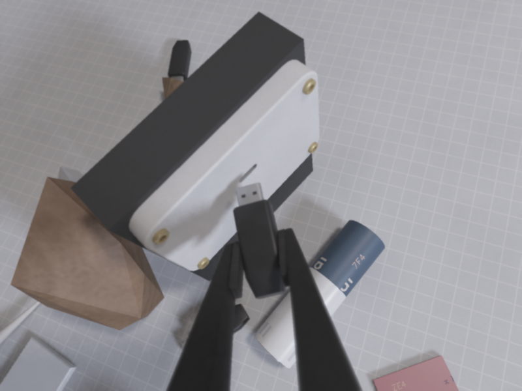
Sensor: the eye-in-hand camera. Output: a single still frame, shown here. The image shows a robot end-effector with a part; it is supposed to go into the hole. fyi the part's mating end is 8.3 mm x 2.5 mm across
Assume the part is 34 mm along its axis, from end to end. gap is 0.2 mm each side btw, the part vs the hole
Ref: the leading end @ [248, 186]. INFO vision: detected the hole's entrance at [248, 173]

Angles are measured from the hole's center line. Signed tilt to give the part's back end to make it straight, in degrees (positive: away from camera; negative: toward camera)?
+6°
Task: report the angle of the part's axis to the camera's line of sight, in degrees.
67
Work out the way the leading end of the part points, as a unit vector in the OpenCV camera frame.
[-0.20, -0.91, 0.37]
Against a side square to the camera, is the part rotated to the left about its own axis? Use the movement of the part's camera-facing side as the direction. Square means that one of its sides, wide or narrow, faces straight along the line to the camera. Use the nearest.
yes
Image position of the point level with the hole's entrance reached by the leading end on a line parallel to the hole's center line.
[234, 175]
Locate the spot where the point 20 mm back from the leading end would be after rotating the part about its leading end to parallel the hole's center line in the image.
[295, 226]
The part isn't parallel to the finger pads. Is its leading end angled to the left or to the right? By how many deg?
0 degrees
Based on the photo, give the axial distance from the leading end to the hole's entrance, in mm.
6
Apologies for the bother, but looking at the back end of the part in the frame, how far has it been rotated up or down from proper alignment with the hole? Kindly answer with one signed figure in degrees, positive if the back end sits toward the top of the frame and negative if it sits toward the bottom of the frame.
-34°
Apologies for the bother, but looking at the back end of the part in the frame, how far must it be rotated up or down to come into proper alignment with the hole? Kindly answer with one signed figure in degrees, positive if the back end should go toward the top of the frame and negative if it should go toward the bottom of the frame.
+34°
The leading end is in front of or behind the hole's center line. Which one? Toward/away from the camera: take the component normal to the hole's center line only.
in front
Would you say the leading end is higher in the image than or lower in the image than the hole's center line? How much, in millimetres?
3 mm lower
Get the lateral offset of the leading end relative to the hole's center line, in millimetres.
8
